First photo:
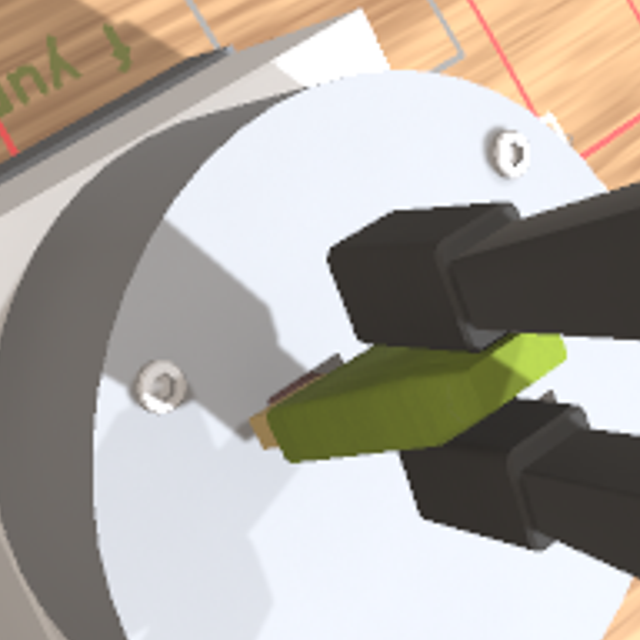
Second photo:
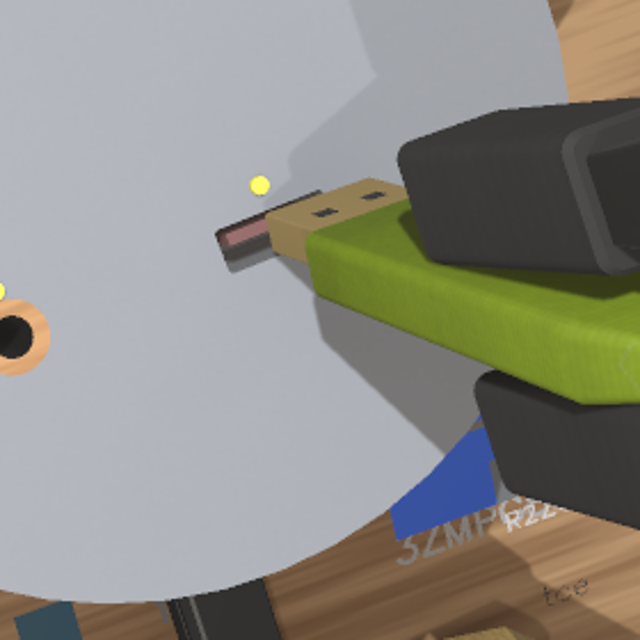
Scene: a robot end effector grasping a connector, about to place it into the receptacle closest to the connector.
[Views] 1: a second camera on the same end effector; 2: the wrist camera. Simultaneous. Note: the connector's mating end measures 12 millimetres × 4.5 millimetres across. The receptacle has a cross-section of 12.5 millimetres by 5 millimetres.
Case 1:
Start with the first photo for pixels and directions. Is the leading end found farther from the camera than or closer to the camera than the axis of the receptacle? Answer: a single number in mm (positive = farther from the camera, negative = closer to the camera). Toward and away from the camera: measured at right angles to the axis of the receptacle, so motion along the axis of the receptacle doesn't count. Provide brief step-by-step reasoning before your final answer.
The first photo: leading end at (291, 412), receptacle at (310, 392)
The second photo: leading end at (321, 214), receptacle at (276, 231)
Let g be the gap along the axis, d the offset away from the first photo's camera, and s the offset downward in the first photo
s ≈ 2.9 mm
In the first photo it looks -2.0 mm out along the axis: 0.52 g + 0.86 d - 0.01 s = -2.0
In the second photo it looks 4.2 mm out along the axis: 0.46 g - 0.87 d + 0.2 s = 4.2
Solving: g = 1.6 mm, d = -3.3 mm
Answer: -3.3
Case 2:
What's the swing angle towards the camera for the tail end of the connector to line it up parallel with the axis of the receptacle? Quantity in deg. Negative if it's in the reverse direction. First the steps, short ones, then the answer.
Leading end at (291, 412)
50 mm back along its center line: (507, 366)
If it were straight, that would be at (541, 455)
The difference has a component of 41.1 px closer to the camera
At about 7.68 px/mm, that's 41.1 / 7.68 = 5.4 mm
Its tail end leans asin(5.4 / 50) = 6° that way, so its leading end points farther from the camera
Answer: -6
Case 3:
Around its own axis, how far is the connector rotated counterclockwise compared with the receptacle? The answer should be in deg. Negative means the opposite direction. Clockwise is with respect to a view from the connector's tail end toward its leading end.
-3
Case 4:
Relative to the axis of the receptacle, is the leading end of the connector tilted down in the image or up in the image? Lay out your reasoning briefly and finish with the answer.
Leading end at (291, 412)
50 mm back along its center line: (507, 366)
If it were straight, that would be at (541, 455)
The difference has a component of 82.1 px up in the image
At about 10.82 px/mm, that's 82.1 / 10.82 = 7.6 mm
Its tail end leans asin(7.6 / 50) = 9° that way, so its leading end points down in the image
Answer: Down
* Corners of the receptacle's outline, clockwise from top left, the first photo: (265, 400), (338, 351), (353, 385), (281, 434)
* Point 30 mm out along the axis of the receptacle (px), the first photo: (444, 411)
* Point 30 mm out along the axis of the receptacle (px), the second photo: (452, 239)
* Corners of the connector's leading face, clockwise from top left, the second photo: (263, 213), (369, 176), (378, 215), (272, 252)
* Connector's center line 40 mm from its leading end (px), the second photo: (618, 307)
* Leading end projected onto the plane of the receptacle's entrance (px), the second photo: (312, 214)
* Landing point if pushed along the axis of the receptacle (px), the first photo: (285, 411)
